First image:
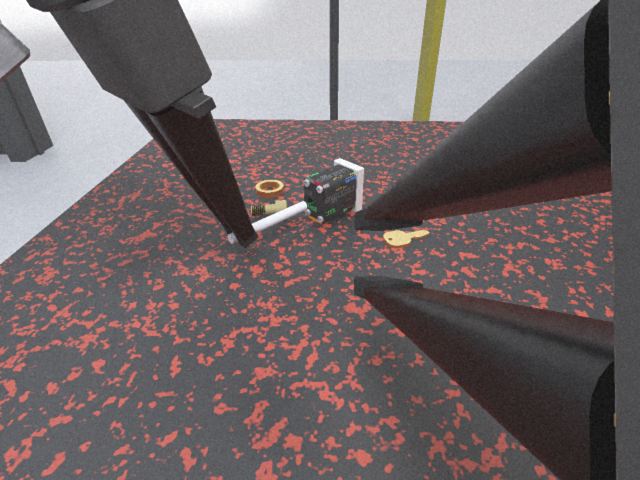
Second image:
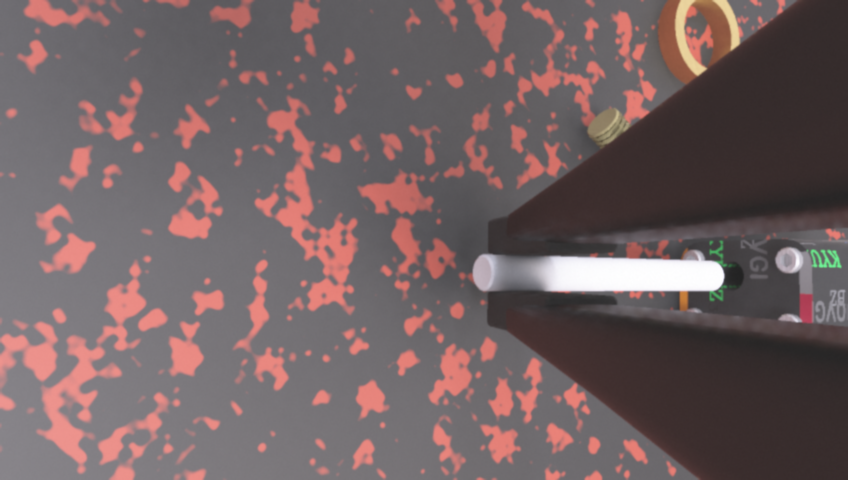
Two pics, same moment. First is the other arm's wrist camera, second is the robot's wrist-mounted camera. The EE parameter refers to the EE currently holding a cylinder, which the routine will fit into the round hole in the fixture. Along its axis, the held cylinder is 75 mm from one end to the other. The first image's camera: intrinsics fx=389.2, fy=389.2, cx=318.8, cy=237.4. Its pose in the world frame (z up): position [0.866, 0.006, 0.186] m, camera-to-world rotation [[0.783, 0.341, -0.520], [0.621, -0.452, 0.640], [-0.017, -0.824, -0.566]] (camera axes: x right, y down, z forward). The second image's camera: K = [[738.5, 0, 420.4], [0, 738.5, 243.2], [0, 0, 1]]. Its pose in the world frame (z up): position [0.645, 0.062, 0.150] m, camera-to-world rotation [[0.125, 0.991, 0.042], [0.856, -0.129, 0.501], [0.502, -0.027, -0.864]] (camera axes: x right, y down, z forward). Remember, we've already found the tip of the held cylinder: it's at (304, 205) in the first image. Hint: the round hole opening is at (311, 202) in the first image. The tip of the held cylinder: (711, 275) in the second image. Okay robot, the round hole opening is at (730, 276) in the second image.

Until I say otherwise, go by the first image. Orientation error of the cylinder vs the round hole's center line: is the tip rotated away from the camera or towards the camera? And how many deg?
0°
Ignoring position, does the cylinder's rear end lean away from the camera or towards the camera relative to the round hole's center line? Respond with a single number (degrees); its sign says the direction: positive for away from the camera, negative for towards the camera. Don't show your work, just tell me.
0
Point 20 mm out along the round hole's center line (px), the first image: (293, 210)
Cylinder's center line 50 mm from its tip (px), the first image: (256, 227)
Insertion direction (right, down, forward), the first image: [0.74, -0.39, 0.55]
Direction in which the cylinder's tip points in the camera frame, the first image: [0.74, -0.39, 0.55]
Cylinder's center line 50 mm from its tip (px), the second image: (568, 273)
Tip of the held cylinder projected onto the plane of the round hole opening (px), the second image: (730, 276)
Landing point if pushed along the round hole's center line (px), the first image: (311, 202)
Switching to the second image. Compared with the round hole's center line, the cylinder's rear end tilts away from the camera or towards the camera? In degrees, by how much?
0°
